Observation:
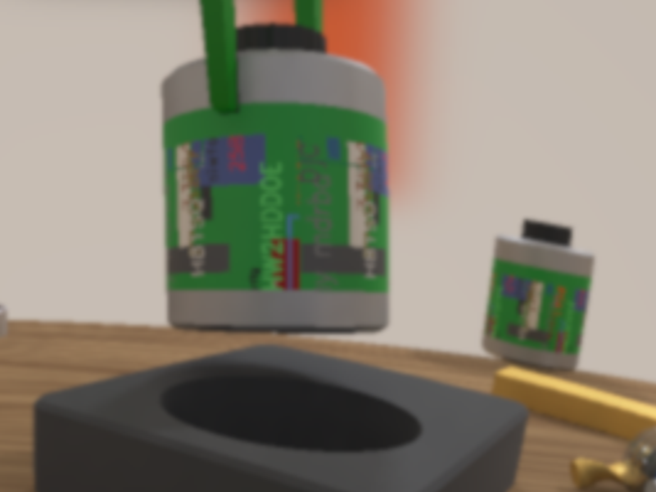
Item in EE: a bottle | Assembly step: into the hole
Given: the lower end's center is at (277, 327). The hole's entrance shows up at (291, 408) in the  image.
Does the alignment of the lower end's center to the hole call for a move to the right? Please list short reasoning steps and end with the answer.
Lower end at (277, 327), hole at (291, 408)
Gap along the axis ≈ 14.6 mm
Pushed straight in, it lands at (273, 378)
Its miss has a component of 21.3 px to the left
Scale that way ≈ 3.78 px/mm
Offset = 21.3 / 3.78 = 5.6 mm
Answer: Yes
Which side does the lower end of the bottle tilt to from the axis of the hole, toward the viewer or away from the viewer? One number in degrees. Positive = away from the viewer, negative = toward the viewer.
-6
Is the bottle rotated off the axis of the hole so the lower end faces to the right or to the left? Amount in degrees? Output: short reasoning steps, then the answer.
Lower end at (277, 327)
50 mm back along its center line: (275, 150)
If it were straight, that would be at (291, 148)
The difference has a component of 16.8 px to the left
At about 3.7 px/mm, that's 16.8 / 3.7 = 4.5 mm
Its upper end leans asin(4.5 / 50) = 5° that way, so its lower end points to the right
Answer: Right, 5°
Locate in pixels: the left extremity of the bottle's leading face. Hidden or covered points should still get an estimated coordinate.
(175, 327)
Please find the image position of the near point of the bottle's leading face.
(274, 333)
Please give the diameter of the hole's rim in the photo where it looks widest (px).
265 px
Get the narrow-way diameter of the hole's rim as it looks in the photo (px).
70 px
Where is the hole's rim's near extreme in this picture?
(289, 449)
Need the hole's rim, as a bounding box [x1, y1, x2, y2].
[159, 375, 422, 452]
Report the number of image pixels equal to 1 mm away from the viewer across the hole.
1.1
